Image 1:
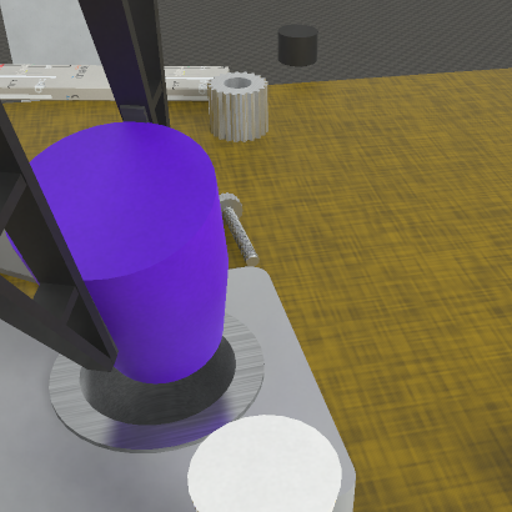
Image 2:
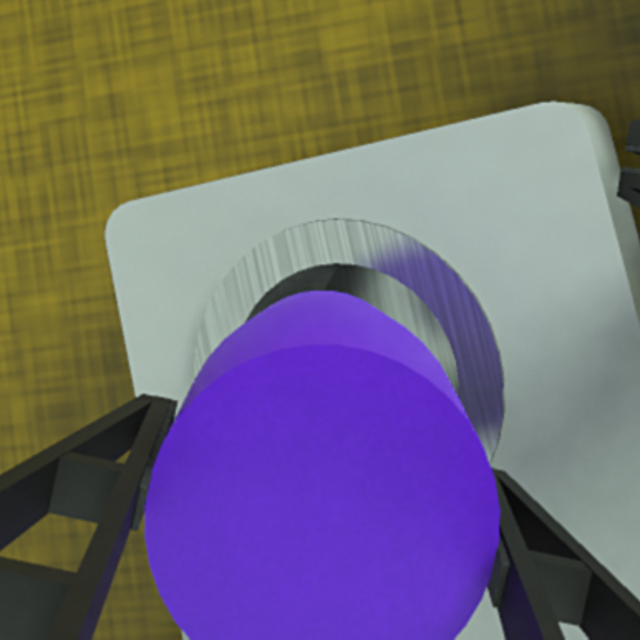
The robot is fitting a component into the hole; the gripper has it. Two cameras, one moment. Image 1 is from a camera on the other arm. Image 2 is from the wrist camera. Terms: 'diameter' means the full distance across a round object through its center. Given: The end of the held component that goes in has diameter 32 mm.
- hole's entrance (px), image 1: (158, 367)
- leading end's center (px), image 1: (164, 330)
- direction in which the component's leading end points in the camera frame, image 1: [0.05, 0.60, 0.80]
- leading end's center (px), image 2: (321, 382)
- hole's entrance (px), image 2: (342, 382)
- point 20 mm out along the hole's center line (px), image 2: (297, 418)
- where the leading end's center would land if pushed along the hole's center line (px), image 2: (342, 366)
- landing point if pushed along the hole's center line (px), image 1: (169, 367)

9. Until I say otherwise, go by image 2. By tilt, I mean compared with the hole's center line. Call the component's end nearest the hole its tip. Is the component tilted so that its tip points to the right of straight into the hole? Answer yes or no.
no

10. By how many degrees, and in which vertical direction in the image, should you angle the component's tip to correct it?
5° down

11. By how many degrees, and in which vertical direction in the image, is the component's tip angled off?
5° up

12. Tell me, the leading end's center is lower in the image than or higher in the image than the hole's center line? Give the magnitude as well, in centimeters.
higher, 0.21 cm
